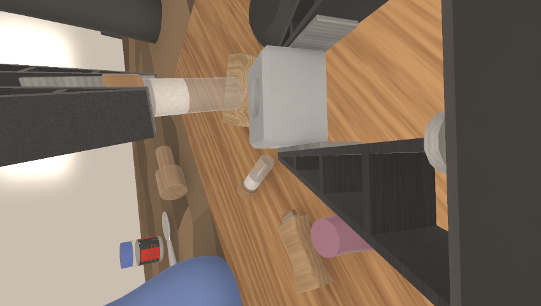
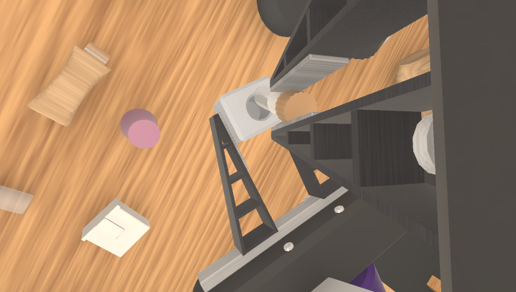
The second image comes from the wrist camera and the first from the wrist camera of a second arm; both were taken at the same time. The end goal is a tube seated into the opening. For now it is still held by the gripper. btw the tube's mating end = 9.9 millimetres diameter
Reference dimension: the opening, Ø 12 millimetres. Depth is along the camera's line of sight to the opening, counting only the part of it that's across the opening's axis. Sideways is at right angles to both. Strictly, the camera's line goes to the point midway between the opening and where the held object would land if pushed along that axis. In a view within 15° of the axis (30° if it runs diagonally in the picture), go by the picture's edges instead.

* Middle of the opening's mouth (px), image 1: (255, 96)
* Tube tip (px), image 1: (237, 93)
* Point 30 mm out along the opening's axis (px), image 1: (151, 92)
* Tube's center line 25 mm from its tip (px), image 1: (155, 97)
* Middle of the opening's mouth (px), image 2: (259, 106)
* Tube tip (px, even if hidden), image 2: (263, 95)
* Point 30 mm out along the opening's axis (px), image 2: (288, 90)
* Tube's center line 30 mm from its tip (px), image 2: (292, 107)
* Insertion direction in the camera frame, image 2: [-0.35, 0.04, 0.93]
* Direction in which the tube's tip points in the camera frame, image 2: [-0.33, -0.32, 0.89]
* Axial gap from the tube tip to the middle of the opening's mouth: 5.0 mm
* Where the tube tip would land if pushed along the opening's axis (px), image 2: (259, 98)
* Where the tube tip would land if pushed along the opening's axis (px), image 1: (252, 93)
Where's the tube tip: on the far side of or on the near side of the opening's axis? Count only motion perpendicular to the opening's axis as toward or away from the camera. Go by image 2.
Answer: Far side
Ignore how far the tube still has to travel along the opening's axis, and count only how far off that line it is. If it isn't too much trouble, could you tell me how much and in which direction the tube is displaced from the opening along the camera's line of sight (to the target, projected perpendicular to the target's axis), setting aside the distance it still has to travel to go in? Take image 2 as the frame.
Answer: 2.1 mm away from the camera
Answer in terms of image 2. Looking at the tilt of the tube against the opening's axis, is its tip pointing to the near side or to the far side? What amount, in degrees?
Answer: Far side, 12 degrees
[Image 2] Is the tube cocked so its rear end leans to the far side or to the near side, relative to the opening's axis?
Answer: Near side
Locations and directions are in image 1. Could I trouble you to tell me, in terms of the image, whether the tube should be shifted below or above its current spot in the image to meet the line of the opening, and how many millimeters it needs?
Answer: Below, 0.9 mm
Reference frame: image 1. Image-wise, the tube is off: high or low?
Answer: High
